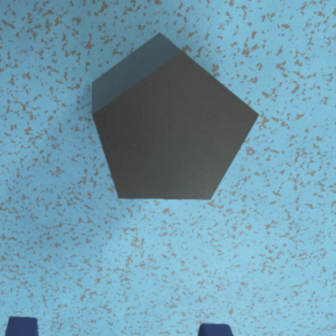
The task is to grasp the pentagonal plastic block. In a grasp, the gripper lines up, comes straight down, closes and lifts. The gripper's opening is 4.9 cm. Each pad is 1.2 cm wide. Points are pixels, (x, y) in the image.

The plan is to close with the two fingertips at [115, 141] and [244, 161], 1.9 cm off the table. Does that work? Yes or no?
No
